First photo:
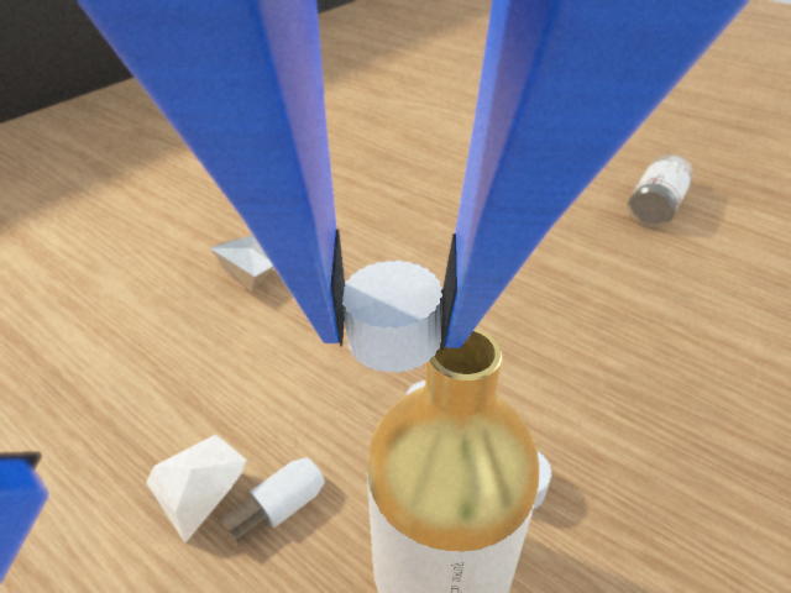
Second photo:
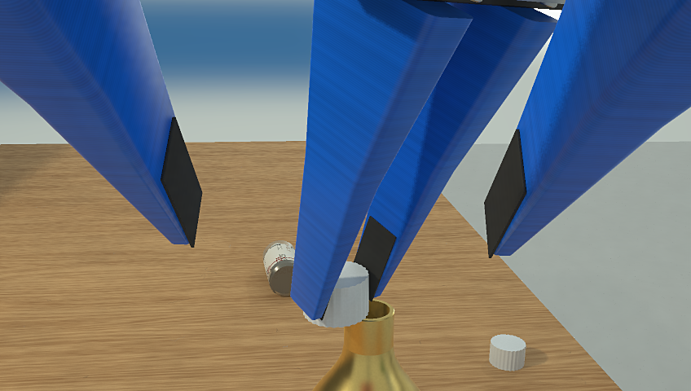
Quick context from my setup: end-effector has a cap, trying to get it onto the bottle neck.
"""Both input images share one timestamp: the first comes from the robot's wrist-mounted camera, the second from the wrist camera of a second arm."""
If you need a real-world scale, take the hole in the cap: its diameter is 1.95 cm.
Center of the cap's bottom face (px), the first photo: [394, 336]
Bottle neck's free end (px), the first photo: [464, 350]
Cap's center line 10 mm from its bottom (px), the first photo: [392, 307]
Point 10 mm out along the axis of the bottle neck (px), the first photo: [467, 322]
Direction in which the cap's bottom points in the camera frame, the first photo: [0.05, 0.74, 0.67]
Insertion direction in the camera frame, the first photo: [0.00, 0.75, 0.66]
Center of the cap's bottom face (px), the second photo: [335, 311]
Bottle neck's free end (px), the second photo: [369, 309]
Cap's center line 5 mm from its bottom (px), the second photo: [335, 298]
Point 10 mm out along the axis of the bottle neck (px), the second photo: [370, 284]
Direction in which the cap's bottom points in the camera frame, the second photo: [0.01, 0.95, 0.32]
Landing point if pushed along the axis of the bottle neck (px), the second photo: [335, 324]
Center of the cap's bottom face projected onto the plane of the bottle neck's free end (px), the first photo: [394, 351]
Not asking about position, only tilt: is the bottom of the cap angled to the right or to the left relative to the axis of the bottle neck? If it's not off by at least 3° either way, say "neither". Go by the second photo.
neither
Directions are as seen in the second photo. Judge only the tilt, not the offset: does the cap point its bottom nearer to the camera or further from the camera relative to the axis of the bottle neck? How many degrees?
2° further
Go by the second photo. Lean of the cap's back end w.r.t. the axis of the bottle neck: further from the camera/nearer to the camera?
Nearer
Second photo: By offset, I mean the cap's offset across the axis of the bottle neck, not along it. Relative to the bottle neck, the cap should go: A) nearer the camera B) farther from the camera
B
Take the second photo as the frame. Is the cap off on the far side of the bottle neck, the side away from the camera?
No
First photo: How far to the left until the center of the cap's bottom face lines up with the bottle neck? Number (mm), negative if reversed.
-18
